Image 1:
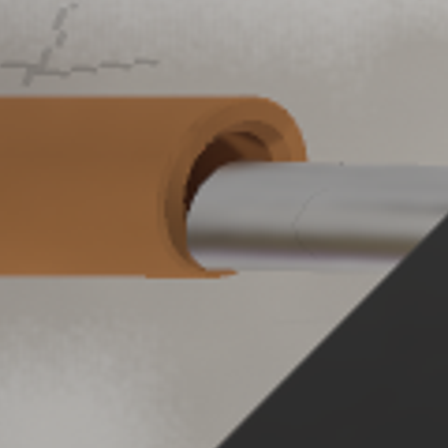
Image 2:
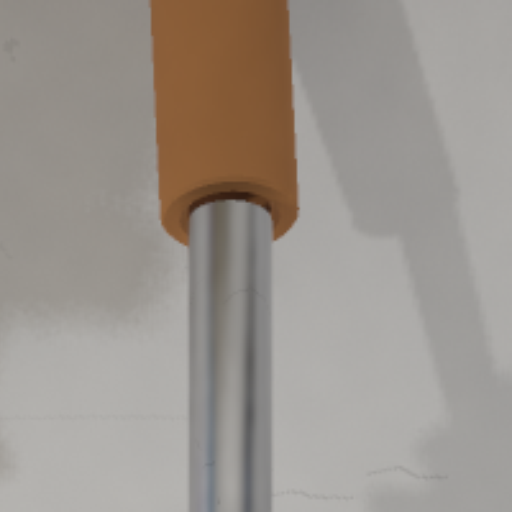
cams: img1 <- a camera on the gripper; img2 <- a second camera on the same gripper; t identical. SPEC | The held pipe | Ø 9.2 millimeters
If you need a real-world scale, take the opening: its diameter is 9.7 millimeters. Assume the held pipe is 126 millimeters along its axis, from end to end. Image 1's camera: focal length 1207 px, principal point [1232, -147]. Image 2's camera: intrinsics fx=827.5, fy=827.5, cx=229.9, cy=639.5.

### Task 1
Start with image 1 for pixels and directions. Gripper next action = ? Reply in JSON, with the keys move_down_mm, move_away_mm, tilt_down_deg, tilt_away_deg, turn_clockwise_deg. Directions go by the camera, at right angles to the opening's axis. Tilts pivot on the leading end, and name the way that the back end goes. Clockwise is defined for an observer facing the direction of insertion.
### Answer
{"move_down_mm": -2.5, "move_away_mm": 3.4, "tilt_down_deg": -1, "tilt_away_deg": -3, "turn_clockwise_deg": 0}
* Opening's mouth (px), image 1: [240, 185]
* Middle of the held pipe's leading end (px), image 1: [230, 214]
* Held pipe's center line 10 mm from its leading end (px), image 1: [343, 217]
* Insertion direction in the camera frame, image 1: [-1.00, 0.01, 0.04]
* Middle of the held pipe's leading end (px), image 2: [230, 222]
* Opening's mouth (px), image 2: [229, 220]
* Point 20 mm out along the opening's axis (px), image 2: [238, 390]
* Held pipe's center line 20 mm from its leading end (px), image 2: [230, 403]
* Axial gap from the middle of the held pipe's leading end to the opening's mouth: 2.6 mm
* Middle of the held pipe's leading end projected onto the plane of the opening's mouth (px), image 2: [229, 199]
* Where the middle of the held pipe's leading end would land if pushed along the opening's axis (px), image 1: [202, 214]
